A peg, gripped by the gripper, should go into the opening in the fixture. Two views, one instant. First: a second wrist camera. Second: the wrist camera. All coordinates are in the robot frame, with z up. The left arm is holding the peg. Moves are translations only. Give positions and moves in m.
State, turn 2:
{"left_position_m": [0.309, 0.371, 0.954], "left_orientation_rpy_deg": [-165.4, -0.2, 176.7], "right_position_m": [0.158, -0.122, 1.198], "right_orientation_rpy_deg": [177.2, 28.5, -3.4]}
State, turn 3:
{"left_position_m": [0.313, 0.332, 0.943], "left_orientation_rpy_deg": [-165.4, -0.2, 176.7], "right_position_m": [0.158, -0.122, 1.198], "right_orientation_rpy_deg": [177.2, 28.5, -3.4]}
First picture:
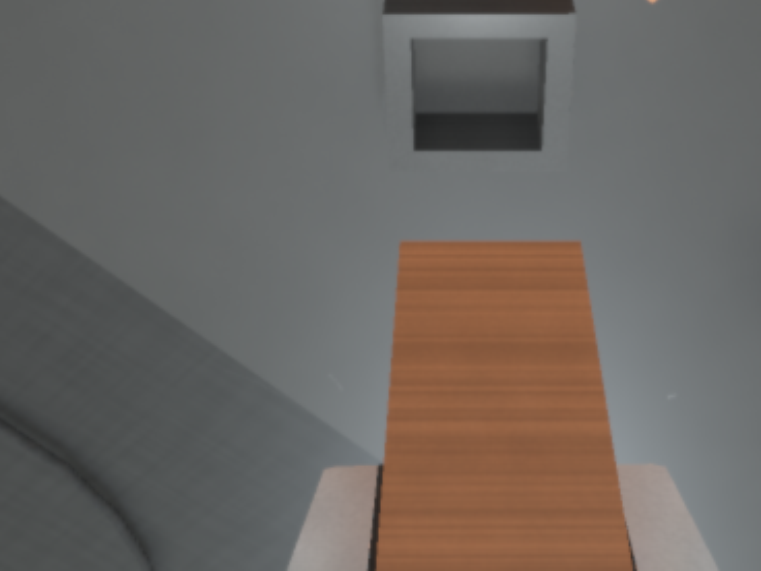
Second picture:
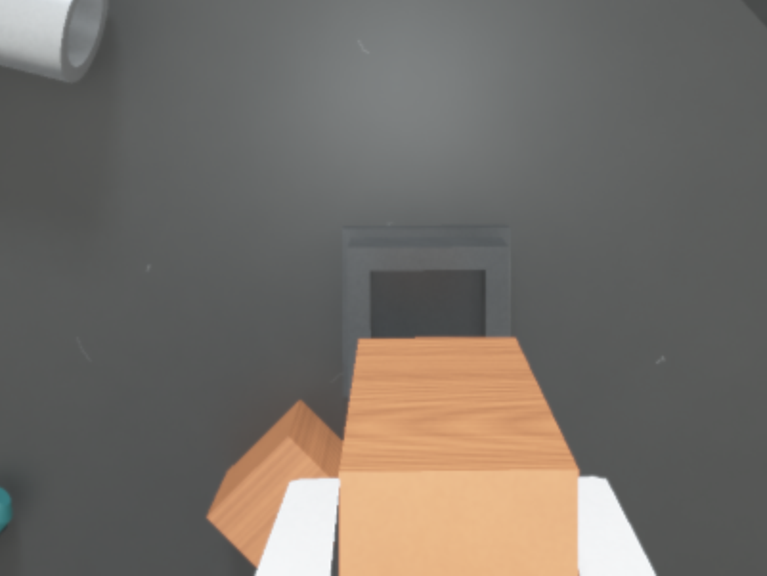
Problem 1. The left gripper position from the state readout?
[0.313, 0.332, 0.943]

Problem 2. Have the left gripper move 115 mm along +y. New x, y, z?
[0.313, 0.447, 0.943]
